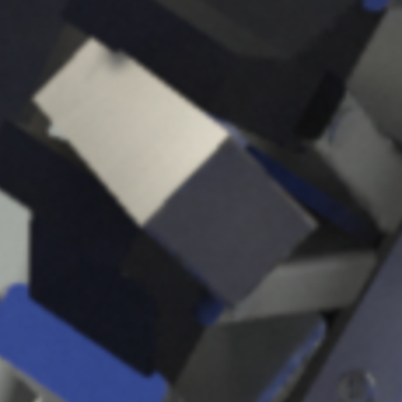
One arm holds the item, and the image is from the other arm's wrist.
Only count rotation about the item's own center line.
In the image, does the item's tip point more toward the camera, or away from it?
toward
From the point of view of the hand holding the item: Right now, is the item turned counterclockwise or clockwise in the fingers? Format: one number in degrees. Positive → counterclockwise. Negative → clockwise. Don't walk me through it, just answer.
+15
